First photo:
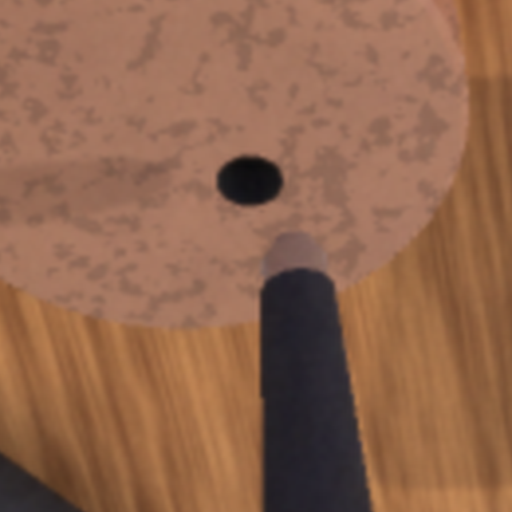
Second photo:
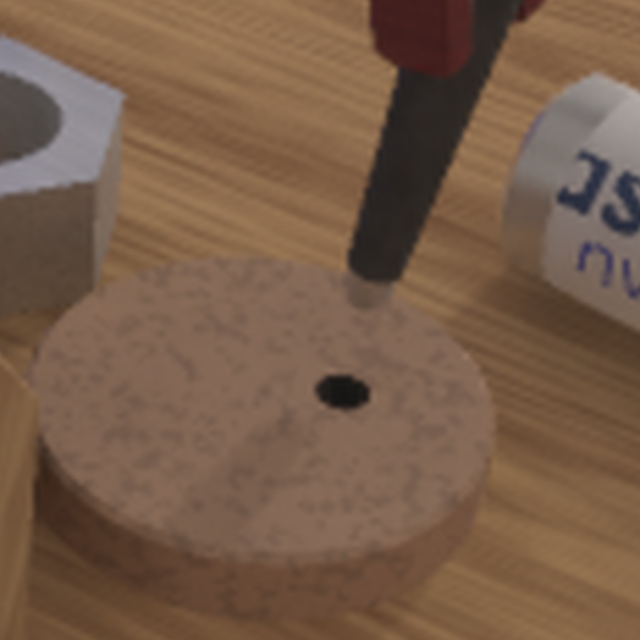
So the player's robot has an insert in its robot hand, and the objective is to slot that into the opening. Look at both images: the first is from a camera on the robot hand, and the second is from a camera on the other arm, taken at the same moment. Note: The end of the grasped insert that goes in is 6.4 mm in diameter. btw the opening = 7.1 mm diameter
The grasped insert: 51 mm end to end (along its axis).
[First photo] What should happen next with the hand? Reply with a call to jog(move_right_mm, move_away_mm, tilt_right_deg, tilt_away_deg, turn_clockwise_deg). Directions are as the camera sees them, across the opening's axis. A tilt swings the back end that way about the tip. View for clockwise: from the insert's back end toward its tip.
jog(-4.4, 1.9, -4, -8, 0)
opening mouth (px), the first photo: (249, 181)
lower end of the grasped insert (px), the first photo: (293, 242)
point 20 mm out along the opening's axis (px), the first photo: (246, 325)
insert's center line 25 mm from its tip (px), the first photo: (313, 470)
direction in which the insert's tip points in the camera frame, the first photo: [-0.10, -0.63, 0.77]
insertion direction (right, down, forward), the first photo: [-0.04, -0.53, 0.85]
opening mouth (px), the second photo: (342, 392)
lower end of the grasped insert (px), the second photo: (362, 301)
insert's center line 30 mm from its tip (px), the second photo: (432, 102)
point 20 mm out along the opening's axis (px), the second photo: (362, 263)
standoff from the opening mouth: 10.9 mm
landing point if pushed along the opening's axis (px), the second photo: (351, 369)
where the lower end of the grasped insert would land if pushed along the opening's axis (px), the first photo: (292, 167)
